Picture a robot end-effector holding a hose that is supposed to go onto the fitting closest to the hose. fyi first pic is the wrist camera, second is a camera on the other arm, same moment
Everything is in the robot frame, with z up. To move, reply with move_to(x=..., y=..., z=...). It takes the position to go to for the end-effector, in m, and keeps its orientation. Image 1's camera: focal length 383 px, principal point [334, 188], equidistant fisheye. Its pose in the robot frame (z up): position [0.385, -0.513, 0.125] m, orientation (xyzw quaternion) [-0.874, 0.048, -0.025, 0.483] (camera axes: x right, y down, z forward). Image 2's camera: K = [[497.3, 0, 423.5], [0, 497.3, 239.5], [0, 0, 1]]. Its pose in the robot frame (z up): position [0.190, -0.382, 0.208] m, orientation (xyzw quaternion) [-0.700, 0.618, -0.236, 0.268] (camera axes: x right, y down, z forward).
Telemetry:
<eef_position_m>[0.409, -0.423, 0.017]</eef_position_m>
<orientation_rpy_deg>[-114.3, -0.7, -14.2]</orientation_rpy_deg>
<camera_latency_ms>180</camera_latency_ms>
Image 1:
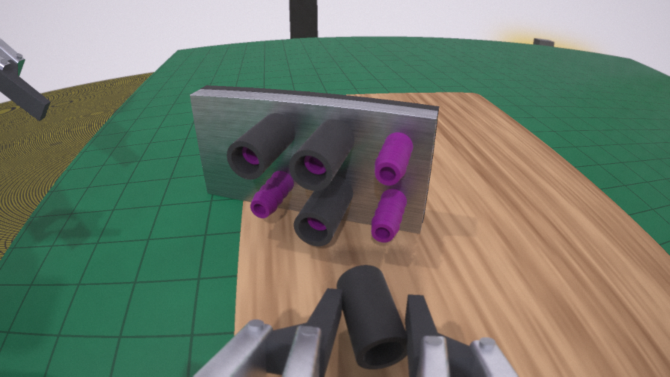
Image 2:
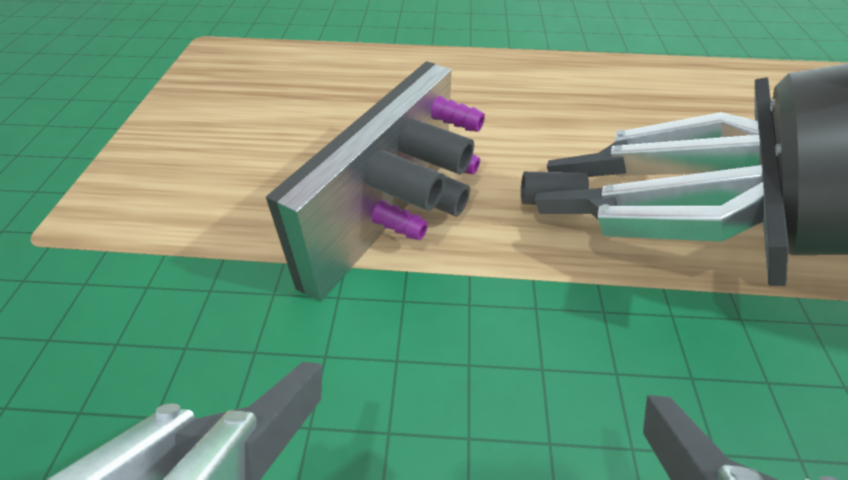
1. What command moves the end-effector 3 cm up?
move_to(x=0.409, y=-0.423, z=0.047)
